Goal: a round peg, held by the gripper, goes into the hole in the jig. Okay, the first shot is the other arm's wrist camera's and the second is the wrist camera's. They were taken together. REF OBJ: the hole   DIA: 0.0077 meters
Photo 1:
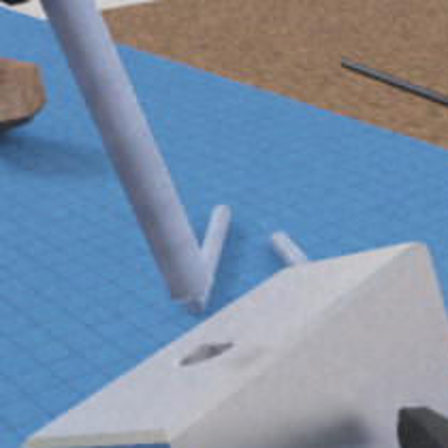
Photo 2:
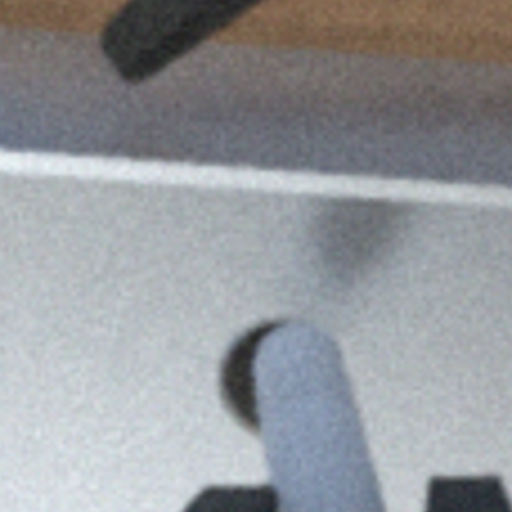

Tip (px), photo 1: (193, 293)
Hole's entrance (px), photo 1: (204, 352)
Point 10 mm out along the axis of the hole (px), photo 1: (177, 280)
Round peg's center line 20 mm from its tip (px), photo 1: (127, 140)
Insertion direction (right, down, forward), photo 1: [0.35, 0.89, 0.29]
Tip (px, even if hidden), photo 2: (299, 365)
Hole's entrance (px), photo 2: (282, 380)
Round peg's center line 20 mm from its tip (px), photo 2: (314, 444)
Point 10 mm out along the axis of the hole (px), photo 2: (269, 422)
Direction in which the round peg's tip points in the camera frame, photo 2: [-0.14, -0.26, 0.96]
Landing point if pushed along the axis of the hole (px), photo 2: (308, 333)
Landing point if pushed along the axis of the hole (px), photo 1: (216, 354)

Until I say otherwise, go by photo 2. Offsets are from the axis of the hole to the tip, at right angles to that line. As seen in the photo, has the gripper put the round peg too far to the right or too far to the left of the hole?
It has put it too far to the right.

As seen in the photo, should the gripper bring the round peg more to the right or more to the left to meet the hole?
It should bring it more to the left.

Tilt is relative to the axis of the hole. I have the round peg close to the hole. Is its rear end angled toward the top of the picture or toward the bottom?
Top

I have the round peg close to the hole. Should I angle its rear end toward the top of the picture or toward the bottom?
Bottom

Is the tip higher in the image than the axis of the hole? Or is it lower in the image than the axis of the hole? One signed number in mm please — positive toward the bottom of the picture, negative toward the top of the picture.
-3.1

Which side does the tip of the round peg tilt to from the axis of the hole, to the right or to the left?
Left

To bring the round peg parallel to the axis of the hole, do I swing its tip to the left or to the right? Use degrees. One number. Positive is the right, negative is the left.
7
